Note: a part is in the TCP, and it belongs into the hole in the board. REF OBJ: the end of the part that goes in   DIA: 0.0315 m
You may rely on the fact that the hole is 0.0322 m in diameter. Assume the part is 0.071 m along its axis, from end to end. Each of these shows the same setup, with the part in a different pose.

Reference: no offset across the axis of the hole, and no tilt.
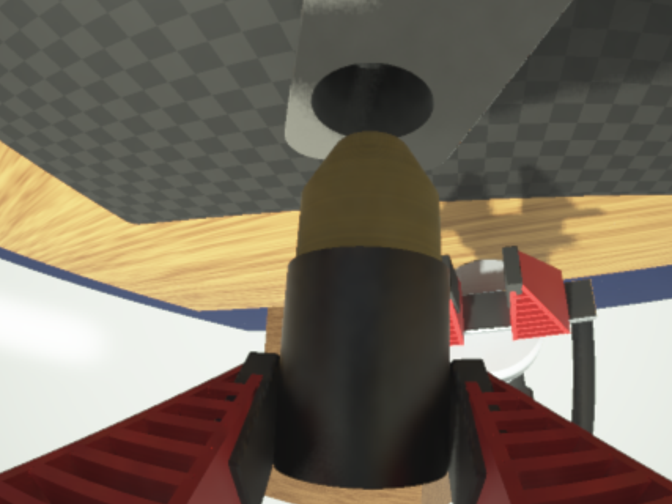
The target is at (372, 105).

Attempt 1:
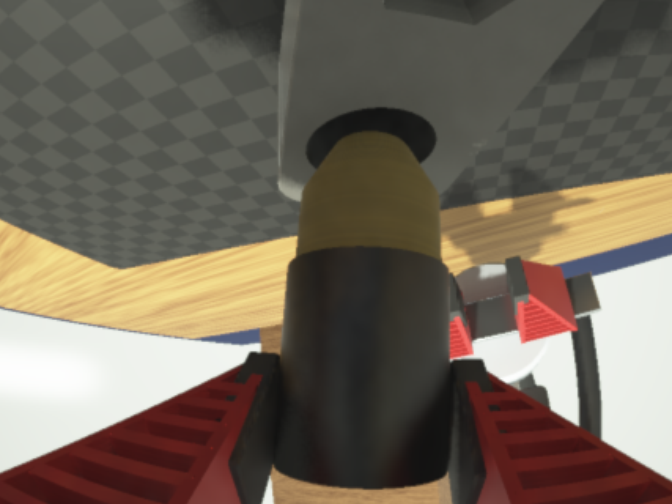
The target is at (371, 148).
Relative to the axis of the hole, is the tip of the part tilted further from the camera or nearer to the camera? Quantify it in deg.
1° further
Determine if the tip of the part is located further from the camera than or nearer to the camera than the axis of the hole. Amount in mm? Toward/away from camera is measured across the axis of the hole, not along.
0.1 mm nearer
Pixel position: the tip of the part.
(371, 153)
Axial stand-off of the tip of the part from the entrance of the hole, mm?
1.4 mm

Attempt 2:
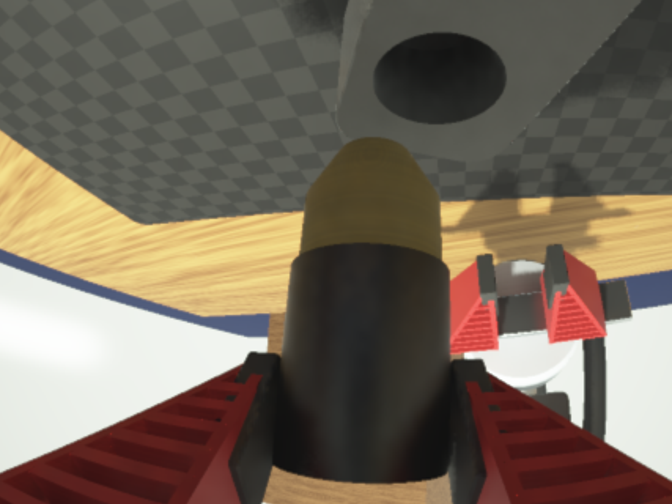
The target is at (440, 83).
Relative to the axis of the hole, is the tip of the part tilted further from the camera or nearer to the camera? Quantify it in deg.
2° further
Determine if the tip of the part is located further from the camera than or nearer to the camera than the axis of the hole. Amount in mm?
13.2 mm further
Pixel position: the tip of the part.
(374, 159)
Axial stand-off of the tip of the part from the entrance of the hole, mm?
13.0 mm

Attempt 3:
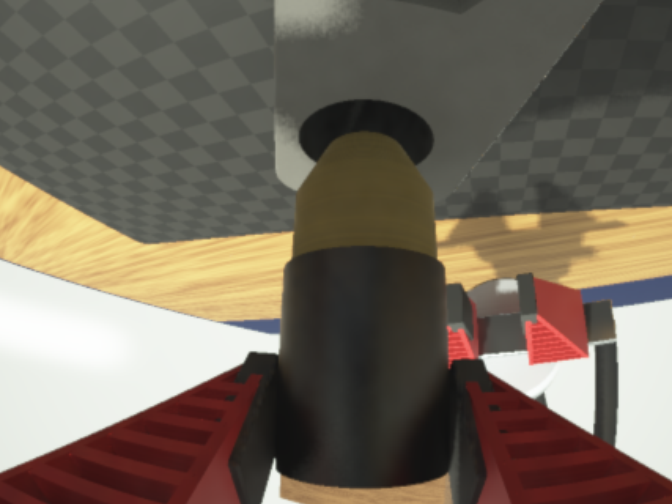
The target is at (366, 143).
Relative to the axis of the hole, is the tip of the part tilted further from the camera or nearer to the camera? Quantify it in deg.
0°
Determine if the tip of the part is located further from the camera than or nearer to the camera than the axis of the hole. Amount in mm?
3.3 mm further
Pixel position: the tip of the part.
(364, 154)
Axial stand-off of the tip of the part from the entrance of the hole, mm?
1.0 mm

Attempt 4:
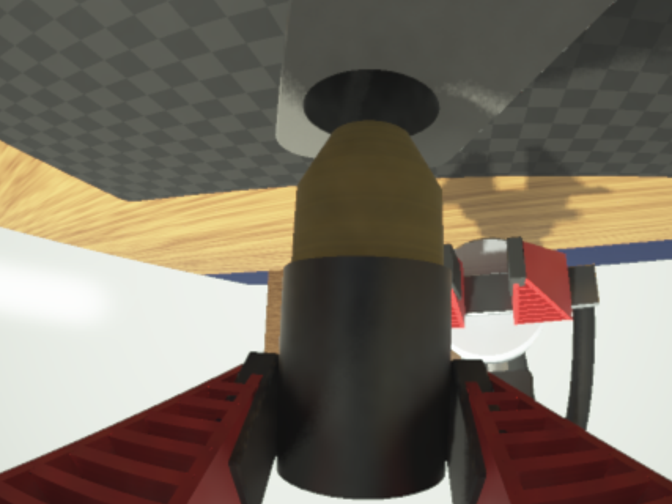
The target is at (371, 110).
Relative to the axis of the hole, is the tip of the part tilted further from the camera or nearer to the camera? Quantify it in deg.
0°
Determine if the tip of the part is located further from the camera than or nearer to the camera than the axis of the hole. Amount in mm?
0.1 mm further
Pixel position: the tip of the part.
(370, 141)
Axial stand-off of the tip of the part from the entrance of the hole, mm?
8.2 mm

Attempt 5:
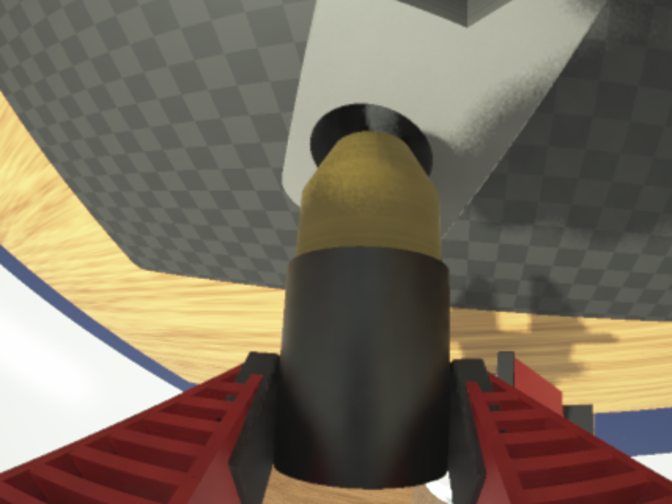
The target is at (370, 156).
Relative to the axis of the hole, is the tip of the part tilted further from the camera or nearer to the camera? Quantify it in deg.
15° nearer
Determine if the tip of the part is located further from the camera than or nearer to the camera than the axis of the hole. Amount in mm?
3.9 mm nearer
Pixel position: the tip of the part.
(371, 153)
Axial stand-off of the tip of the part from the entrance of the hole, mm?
3.3 mm

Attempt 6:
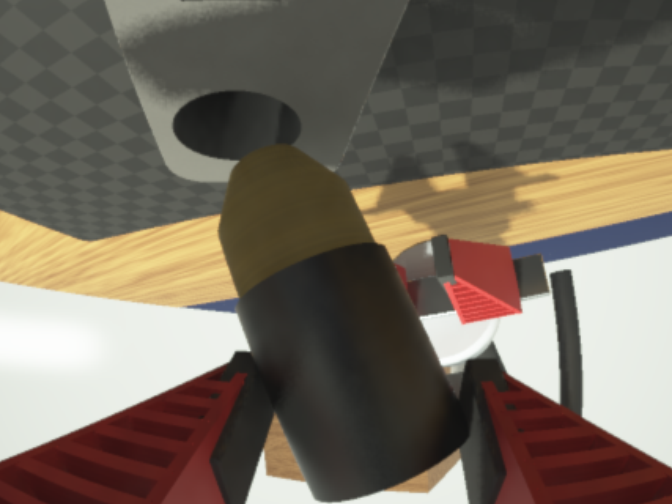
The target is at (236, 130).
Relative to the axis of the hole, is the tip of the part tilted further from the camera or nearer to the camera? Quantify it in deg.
8° further
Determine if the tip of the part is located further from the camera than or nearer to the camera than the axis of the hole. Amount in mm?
0.8 mm further
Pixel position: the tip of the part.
(266, 169)
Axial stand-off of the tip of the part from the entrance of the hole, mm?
10.5 mm
